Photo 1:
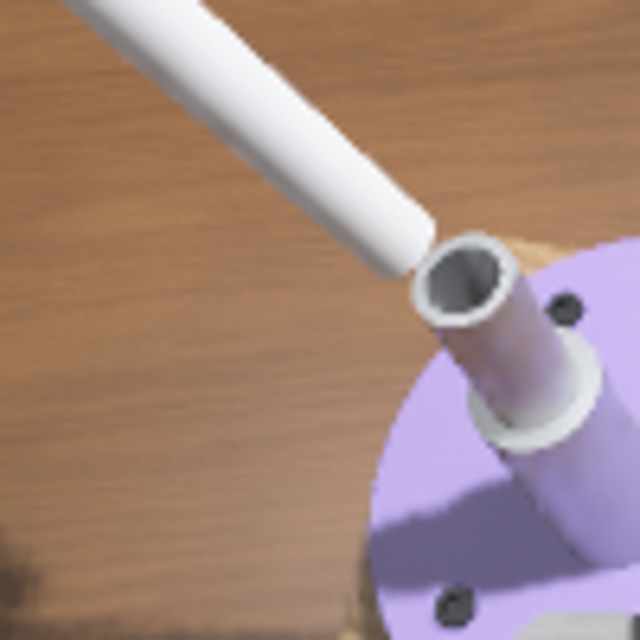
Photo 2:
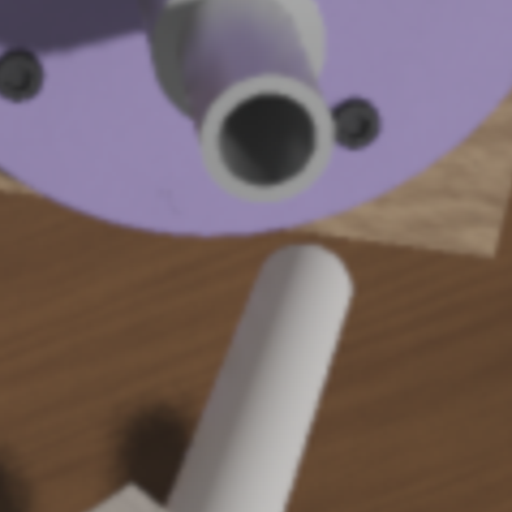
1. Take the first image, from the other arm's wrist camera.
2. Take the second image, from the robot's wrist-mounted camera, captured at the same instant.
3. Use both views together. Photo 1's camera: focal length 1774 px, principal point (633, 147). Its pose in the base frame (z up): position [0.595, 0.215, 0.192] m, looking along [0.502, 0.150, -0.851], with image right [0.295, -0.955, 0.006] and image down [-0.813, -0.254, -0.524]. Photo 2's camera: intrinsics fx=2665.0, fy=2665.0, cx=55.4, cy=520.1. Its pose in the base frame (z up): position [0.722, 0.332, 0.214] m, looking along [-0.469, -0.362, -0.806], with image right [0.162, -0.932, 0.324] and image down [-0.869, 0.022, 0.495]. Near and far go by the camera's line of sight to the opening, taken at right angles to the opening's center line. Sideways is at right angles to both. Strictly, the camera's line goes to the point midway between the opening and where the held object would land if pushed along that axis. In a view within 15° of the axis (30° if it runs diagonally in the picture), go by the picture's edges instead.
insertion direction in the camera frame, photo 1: [0.27, 0.58, 0.77]
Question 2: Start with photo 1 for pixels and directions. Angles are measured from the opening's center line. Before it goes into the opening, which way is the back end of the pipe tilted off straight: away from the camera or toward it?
The back end is tilted 11° away from the camera.
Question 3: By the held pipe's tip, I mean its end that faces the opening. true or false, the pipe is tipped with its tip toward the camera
true
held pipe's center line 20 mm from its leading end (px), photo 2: (259, 411)
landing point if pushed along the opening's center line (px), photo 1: (462, 332)
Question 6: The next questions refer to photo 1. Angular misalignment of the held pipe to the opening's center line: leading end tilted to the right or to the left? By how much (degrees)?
10° right
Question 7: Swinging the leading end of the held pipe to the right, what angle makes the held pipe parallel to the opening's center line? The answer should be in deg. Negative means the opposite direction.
-10
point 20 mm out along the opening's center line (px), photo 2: (302, 250)
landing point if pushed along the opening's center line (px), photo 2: (279, 209)
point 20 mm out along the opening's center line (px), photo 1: (375, 148)
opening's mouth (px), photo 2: (267, 139)
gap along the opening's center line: 14.0 mm
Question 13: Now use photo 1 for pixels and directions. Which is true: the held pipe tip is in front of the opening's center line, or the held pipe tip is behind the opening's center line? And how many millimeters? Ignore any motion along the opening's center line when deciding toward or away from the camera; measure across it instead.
4.7 mm in front
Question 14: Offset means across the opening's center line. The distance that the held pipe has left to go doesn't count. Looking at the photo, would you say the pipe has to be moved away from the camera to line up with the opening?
Yes
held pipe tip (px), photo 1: (401, 245)
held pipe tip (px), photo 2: (303, 288)
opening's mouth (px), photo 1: (462, 279)
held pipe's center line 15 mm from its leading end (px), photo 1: (283, 139)
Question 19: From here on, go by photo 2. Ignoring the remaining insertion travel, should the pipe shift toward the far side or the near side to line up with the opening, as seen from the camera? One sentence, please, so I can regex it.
It should shift toward the near side.
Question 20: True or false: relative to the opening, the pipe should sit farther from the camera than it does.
False
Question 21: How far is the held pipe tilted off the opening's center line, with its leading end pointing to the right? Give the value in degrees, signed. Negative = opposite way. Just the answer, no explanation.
14
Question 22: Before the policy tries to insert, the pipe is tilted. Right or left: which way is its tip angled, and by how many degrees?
Right, 14 degrees
